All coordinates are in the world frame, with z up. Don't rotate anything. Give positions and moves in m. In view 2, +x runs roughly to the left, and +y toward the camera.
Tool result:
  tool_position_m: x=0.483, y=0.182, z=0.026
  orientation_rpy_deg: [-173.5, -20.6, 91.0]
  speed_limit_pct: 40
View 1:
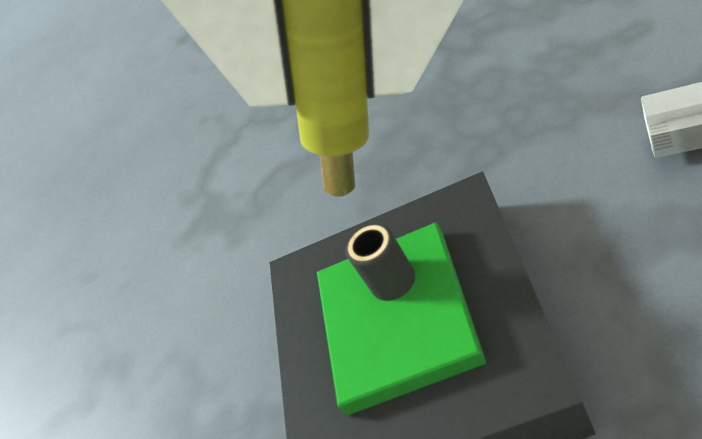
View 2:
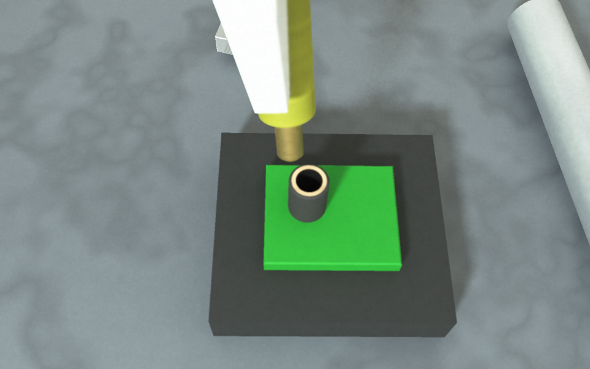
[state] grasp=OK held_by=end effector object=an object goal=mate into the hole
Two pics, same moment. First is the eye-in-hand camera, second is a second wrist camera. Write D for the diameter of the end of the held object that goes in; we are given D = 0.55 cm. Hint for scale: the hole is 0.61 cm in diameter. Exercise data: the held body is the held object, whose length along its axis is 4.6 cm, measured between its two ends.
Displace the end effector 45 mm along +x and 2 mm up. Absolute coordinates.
x=0.528, y=0.182, z=0.028
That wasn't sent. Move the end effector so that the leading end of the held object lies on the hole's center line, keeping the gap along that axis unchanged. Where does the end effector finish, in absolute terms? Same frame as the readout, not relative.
x=0.479, y=0.181, z=0.026
